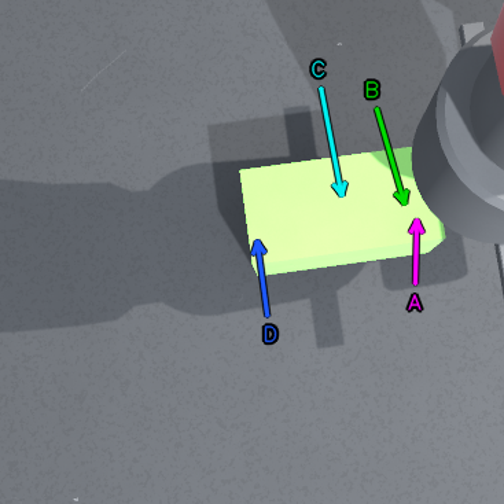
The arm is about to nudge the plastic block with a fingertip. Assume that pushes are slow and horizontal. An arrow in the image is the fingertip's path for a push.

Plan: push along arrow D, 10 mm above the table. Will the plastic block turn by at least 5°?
Yes.
